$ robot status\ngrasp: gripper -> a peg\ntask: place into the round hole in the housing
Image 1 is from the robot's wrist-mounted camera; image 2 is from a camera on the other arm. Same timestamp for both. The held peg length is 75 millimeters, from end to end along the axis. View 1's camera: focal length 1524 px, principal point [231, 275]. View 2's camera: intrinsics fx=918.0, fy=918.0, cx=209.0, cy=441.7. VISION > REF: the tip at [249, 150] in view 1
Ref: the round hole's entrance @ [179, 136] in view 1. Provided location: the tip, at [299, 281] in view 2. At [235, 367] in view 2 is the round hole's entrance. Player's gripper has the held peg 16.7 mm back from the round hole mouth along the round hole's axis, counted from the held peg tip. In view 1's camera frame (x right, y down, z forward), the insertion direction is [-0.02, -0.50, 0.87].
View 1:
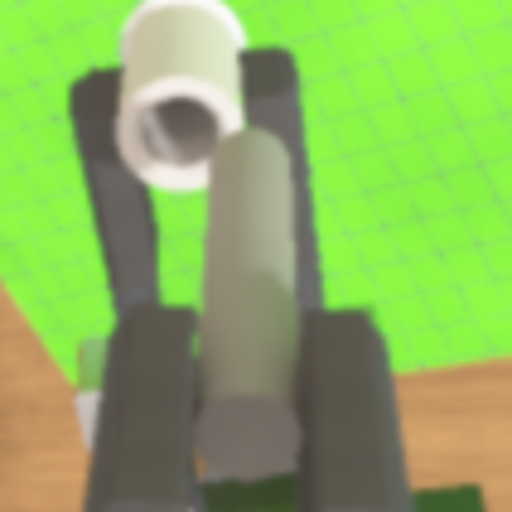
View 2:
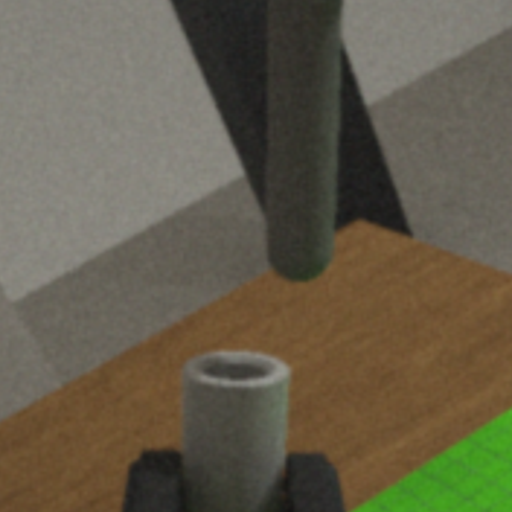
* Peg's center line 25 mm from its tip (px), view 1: [248, 227]
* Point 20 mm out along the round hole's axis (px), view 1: [178, 188]
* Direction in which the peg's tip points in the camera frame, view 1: [0.01, -0.52, 0.85]
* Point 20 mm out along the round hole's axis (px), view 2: [238, 266]
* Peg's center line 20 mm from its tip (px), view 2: [301, 175]
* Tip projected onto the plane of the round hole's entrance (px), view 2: [294, 362]
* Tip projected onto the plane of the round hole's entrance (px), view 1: [246, 108]
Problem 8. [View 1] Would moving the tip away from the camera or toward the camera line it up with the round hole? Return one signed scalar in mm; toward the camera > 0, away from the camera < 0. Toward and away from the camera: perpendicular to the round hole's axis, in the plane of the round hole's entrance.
-4.9
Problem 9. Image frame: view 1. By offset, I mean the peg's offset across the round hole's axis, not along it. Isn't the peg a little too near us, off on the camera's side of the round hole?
Yes
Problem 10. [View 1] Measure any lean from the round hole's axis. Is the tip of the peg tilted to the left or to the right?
The tip is tilted to the right.
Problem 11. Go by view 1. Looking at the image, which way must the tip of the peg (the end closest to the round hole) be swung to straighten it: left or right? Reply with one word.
left
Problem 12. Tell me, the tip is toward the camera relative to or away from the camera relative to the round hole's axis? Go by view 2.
Away
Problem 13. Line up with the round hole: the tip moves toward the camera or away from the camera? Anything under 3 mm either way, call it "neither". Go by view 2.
Toward
